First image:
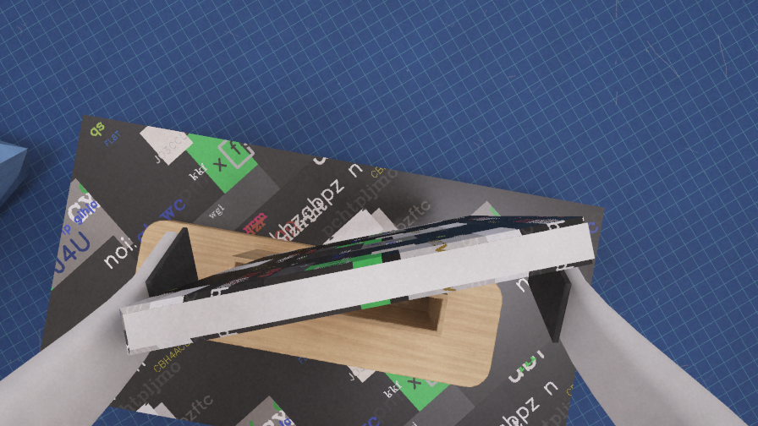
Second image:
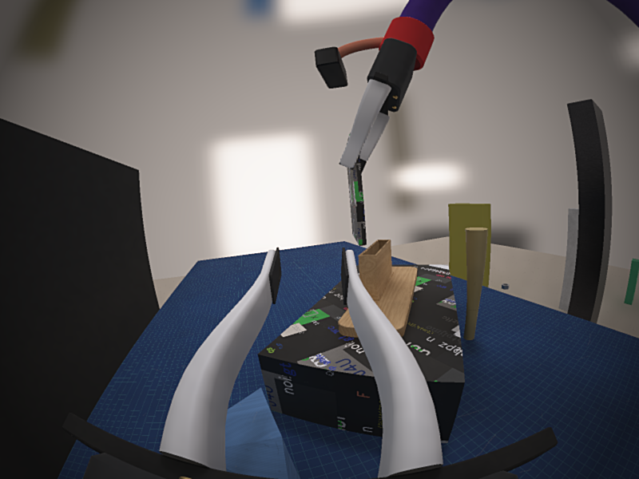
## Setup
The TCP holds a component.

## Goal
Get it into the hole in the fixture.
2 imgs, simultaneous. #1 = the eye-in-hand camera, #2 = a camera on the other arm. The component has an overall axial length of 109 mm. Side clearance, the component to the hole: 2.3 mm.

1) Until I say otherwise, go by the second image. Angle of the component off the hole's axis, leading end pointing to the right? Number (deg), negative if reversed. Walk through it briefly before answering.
Leading end at x=358, y=239
50 mm back along its center line: x=355, y=194
If it were straight, that would be at x=355, y=194
The difference has a component of 0.0 px to the right
At about 0.92 px/mm, that's 0.0 / 0.92 = 0.0 mm
Its tail end leans asin(0.0 / 50) = 0° that way
Answer: 0
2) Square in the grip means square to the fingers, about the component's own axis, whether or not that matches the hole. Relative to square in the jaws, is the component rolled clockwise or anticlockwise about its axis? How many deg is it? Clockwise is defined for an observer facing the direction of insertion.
11° anticlockwise
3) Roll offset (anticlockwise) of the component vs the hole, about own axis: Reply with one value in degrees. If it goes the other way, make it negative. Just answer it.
21
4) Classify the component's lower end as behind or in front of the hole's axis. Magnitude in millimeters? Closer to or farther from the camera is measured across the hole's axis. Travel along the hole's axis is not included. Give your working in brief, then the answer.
Leading end at x=358, y=239, hole at x=376, y=246
Gap along the axis ≈ 5.7 mm
Pushed straight in, it lands at x=359, y=244
Its miss has a component of 2.5 px away from the viewer
Scale that way ≈ 0.17 px/mm
Offset = 2.5 / 0.17 = 14.7 mm
Answer: 14.7 mm behind
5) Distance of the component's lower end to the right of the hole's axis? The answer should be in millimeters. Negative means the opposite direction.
-19.1
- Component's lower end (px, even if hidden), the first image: x=370, y=245
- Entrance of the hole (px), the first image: x=335, y=296
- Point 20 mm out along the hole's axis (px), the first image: x=330, y=305
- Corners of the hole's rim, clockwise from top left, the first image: x=235, y=262, x=442, y=299, x=436, y=331, x=229, y=293
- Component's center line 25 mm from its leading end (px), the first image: x=368, y=250
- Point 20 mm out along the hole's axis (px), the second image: x=375, y=227
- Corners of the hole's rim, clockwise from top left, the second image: x=361, y=255, x=378, y=239, x=388, y=239, x=374, y=255
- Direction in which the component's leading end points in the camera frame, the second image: [0.09, 0.99, 0.14]
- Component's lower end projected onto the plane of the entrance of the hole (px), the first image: x=371, y=244
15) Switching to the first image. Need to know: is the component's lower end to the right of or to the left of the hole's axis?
Right
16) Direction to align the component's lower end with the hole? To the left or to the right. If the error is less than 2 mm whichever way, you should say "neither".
Left
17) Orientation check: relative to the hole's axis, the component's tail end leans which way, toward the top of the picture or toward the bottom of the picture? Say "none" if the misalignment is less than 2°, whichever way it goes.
none
